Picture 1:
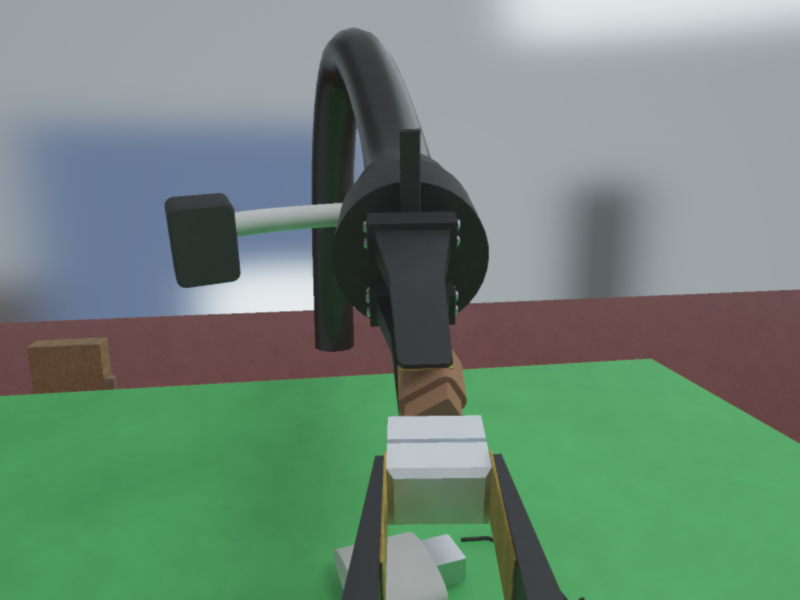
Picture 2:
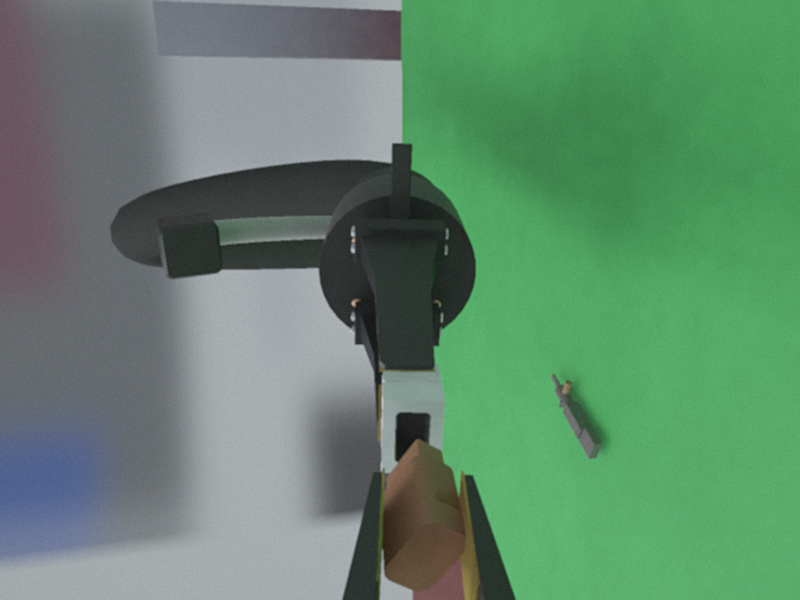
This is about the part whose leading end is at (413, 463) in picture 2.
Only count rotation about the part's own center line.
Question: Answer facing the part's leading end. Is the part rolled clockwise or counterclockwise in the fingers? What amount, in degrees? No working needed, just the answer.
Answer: 32° counterclockwise
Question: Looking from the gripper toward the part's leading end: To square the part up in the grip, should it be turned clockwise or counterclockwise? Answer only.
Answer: counterclockwise
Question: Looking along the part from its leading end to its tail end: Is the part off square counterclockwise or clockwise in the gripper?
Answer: counterclockwise
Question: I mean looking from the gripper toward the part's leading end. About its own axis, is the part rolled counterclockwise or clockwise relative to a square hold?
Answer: clockwise
